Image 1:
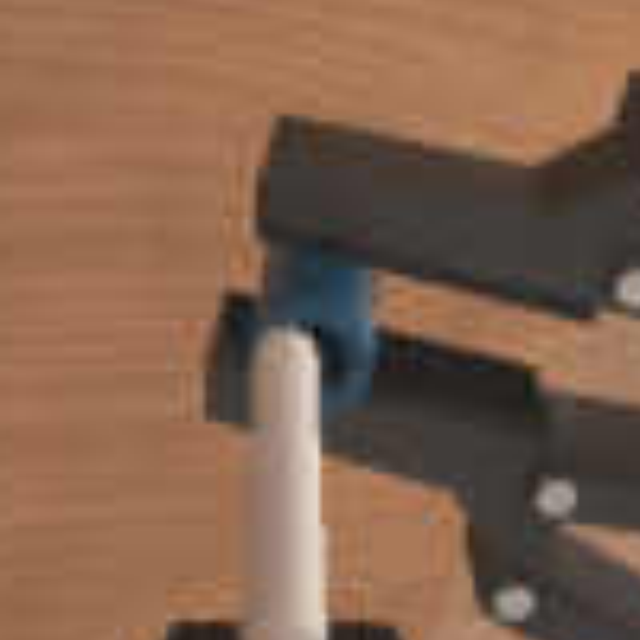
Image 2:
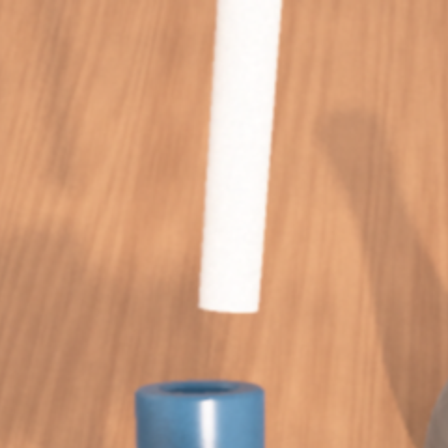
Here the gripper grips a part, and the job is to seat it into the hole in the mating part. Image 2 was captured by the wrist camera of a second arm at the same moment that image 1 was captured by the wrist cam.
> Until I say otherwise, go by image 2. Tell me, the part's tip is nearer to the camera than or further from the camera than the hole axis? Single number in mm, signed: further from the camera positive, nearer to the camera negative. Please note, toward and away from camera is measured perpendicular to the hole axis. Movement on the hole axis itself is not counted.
3.2
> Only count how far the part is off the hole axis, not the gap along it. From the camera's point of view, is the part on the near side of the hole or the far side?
The far side.
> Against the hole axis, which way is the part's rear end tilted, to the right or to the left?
Right
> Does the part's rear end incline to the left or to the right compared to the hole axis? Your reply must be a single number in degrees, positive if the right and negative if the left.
5
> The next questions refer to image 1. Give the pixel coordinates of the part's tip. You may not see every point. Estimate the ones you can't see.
[285, 356]
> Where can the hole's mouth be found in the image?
[309, 360]
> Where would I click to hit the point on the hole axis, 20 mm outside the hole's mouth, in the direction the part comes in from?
[300, 444]
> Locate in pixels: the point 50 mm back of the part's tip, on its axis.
[283, 578]
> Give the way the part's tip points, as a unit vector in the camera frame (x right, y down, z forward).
[-0.01, -0.33, 0.94]
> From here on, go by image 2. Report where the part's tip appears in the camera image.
[228, 308]
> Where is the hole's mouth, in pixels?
[199, 387]
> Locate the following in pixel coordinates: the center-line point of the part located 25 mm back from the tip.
[245, 55]
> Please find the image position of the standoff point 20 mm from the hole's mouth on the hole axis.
[196, 188]
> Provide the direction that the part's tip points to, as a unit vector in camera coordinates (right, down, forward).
[-0.06, 0.97, 0.23]
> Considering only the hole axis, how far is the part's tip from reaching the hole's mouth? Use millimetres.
7.9 mm
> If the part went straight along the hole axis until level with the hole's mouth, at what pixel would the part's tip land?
[228, 383]
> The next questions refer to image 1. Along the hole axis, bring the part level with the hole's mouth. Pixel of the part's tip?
[289, 325]
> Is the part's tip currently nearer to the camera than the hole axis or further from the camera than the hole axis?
Nearer
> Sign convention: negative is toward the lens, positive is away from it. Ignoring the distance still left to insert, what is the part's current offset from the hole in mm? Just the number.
-3.7
